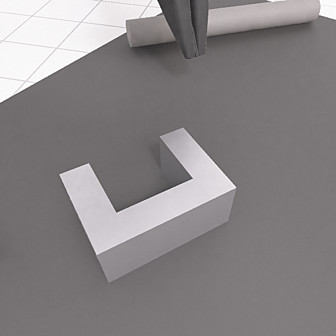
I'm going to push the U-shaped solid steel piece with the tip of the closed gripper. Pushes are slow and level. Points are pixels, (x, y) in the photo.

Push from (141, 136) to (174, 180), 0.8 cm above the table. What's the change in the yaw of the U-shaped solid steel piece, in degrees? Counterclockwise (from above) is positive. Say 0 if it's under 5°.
-14
